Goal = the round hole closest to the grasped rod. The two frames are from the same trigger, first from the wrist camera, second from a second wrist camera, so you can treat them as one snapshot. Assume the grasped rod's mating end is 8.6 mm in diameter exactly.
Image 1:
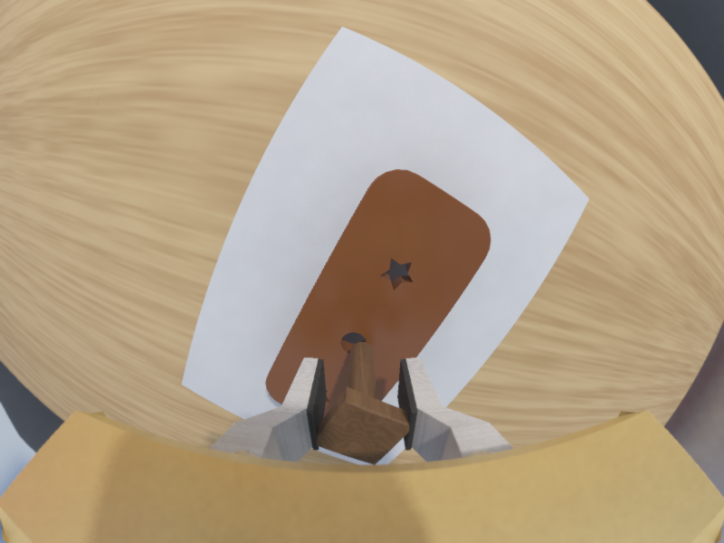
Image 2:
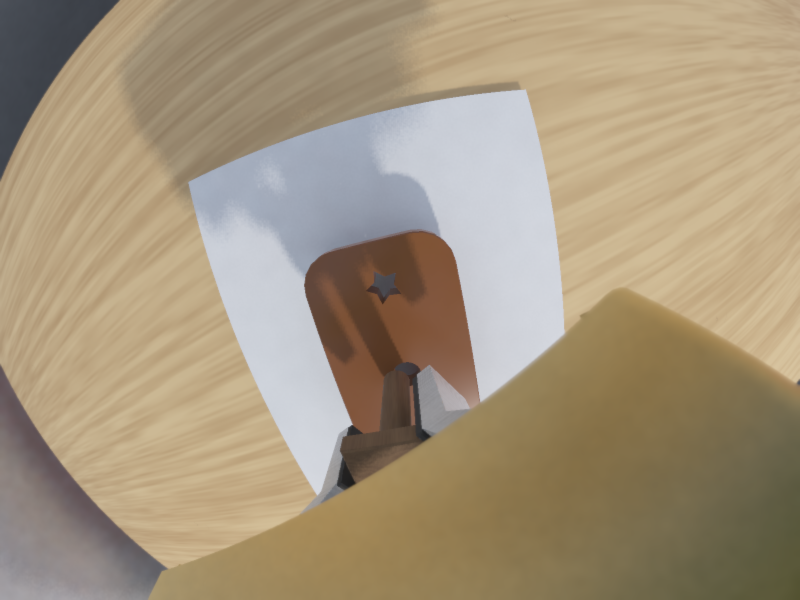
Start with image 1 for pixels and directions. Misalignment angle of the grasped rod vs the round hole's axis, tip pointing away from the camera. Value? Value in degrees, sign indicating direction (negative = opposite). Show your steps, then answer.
If it were straight, the grasped rod would be seen about 33° from end-on
It's seen about 33° from end-on
Its tail end leans 33 - 33 = 0°
Answer: 0
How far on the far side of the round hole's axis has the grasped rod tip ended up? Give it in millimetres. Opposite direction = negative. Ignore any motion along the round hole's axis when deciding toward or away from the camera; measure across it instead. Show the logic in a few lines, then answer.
Image 1: tip at (361, 350), round hole at (353, 343)
Image 2: tip at (396, 380), round hole at (407, 374)
Let g be the gap along the axis, d the offset away from image 1's camera, and s the offset to the right in image 1
s ≈ 3.2 mm
In image 1 it looks 2.7 mm out along the axis: 0.52 g + 0.85 d - 0.02 s = 2.7
In image 2 it looks 1.8 mm out along the axis: 0.51 g - 0.67 d + 0.54 s = 1.8
Solving: g = 2.4 mm, d = 1.8 mm
Answer: 1.8
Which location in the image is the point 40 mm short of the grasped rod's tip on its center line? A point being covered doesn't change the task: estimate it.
(361, 430)
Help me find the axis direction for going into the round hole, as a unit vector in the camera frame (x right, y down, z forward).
[0.00, -0.30, 0.95]
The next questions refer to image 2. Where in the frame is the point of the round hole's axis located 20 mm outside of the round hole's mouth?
(408, 409)
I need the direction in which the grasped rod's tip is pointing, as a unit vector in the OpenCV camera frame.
[0.00, -0.30, 0.95]
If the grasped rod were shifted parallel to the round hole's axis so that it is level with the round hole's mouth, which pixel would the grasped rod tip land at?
(396, 376)
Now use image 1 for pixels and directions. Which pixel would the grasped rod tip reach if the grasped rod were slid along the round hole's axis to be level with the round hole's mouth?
(361, 347)
